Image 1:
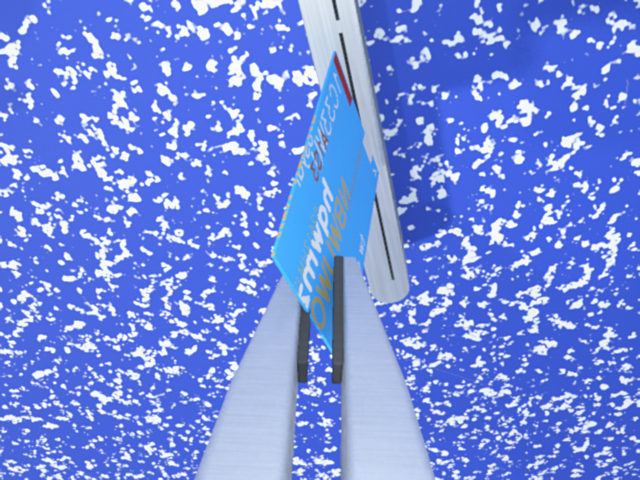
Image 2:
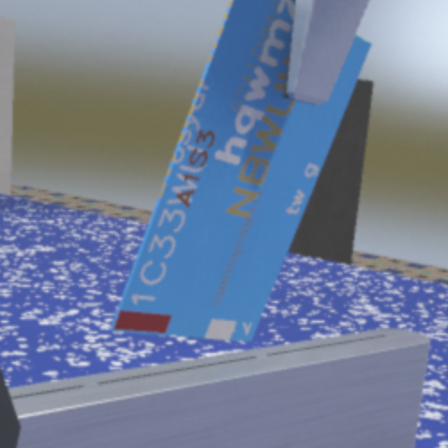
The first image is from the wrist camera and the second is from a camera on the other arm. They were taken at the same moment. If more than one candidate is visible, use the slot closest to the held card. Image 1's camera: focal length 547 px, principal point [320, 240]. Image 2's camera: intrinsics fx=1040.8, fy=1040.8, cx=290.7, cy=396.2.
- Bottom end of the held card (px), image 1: [358, 117]
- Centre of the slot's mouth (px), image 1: [356, 106]
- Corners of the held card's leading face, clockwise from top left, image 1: [334, 54], [337, 54], [378, 170], [375, 170]
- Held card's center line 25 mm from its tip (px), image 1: [348, 164]
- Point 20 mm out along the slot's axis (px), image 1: [357, 129]
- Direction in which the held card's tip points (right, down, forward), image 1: [0.18, -0.76, 0.63]
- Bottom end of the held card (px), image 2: [185, 336]
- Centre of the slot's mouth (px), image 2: [182, 369]
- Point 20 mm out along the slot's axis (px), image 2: [188, 294]
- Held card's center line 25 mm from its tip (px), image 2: [220, 247]
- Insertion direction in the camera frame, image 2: [-0.10, 0.95, 0.30]
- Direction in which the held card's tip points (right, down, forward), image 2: [-0.38, 0.89, 0.27]
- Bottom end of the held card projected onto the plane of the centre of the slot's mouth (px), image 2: [183, 368]
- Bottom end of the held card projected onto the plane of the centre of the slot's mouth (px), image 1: [358, 107]
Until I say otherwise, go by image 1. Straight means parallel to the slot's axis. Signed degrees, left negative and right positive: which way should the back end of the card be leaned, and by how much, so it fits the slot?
+9.3°
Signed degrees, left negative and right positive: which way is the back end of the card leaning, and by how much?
-9.3°
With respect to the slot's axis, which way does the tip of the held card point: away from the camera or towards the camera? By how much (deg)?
13.2° towards
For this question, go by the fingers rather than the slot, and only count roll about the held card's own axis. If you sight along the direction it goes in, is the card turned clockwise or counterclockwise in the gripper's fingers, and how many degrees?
Counterclockwise, 20.6 degrees
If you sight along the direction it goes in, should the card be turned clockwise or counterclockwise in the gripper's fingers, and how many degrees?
Clockwise, 20.6 degrees
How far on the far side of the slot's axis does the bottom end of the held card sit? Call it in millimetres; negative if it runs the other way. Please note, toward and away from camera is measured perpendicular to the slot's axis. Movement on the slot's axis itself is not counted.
0.5
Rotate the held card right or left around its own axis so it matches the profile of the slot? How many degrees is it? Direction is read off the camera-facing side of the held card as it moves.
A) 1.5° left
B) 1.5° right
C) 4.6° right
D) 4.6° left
C
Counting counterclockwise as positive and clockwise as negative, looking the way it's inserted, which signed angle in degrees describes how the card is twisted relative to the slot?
4.6°
